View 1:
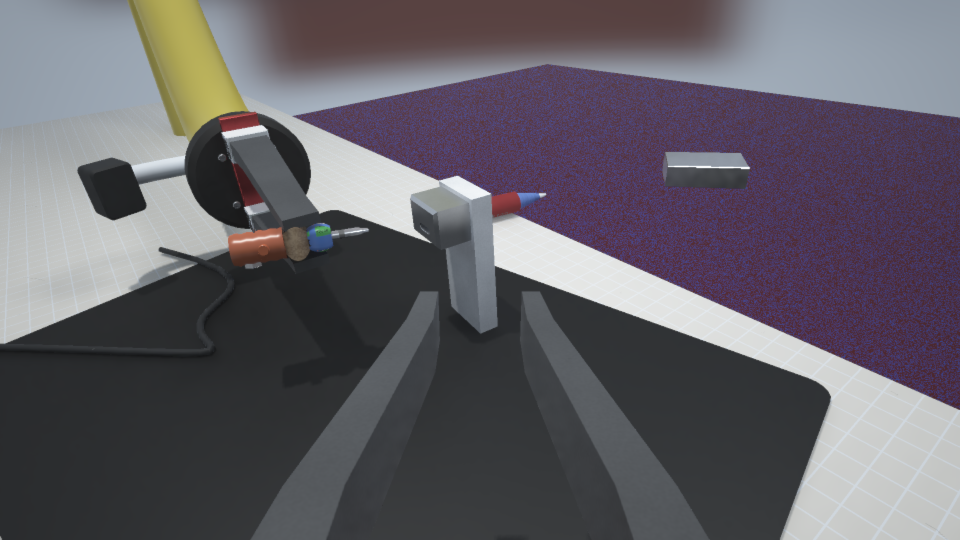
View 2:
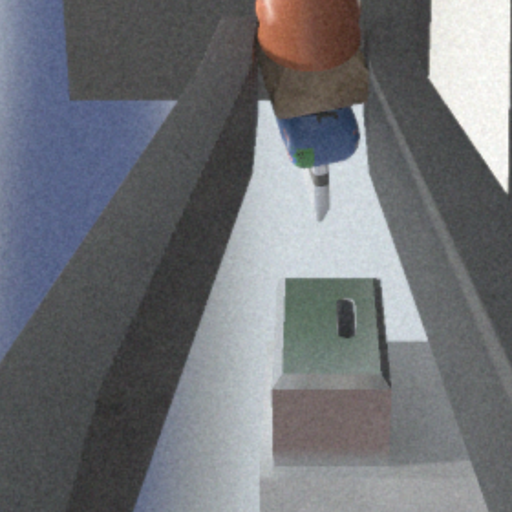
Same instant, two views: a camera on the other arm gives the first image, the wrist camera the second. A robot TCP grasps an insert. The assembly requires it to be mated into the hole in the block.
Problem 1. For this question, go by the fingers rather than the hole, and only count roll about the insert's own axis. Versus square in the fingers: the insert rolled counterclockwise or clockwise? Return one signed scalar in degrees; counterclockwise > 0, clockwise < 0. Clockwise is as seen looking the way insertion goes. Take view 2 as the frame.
+14
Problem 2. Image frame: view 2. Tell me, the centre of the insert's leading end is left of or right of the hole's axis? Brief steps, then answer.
Tip at x=317, y=212, hole at x=346, y=317
Gap along the axis ≈ 30.3 mm
Pushed straight in, it lands at x=317, y=340
Its miss has a component of 28.8 px left
Scale that way ≈ 4.96 px/mm
Offset = 28.8 / 4.96 = 5.8 mm
=> Left
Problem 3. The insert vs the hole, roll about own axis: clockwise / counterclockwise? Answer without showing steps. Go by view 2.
Counterclockwise
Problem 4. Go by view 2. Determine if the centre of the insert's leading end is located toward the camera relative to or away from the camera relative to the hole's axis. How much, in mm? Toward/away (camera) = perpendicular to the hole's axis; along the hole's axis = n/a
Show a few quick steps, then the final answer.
View 2: tip at x=317, y=212, hole at x=346, y=317
View 1: tip at x=368, y=229, hole at x=424, y=228
Let g be the gap along the axis, d the offset away from view 2's camera, and s the offset to the right in view 2
s ≈ -5.8 mm
In view 2 it looks 18.6 mm out along the axis: 0.76 g + 0.65 d + 0.01 s = 18.6
In view 1 it looks 29.3 mm out along the axis: 0.93 g - 0.32 d + 0.17 s = 29.3
Solving: g = 30.3 mm, d = -6.7 mm
=> Toward, 6.7 mm
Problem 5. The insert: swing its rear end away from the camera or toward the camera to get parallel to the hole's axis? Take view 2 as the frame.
Away
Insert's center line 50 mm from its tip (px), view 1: x=270, y=245
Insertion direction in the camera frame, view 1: [0.85, -0.31, 0.43]
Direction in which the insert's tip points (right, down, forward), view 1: [0.95, -0.18, 0.27]
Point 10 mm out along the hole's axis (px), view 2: x=346, y=277
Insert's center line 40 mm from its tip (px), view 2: x=310, y=47
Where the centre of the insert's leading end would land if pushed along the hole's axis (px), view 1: x=418, y=215
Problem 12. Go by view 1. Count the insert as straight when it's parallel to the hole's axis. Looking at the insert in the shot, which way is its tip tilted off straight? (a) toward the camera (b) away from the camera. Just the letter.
a
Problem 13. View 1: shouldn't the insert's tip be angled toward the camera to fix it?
no
